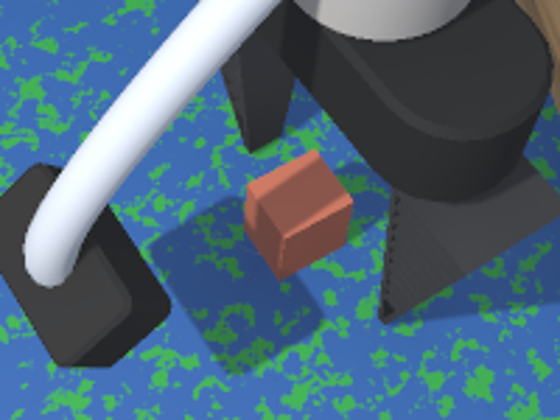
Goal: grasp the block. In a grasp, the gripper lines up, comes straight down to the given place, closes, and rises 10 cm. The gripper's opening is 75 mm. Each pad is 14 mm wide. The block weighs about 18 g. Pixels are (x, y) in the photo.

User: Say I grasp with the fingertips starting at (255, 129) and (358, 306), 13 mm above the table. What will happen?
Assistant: It's held firmly, and lifts cleanly.
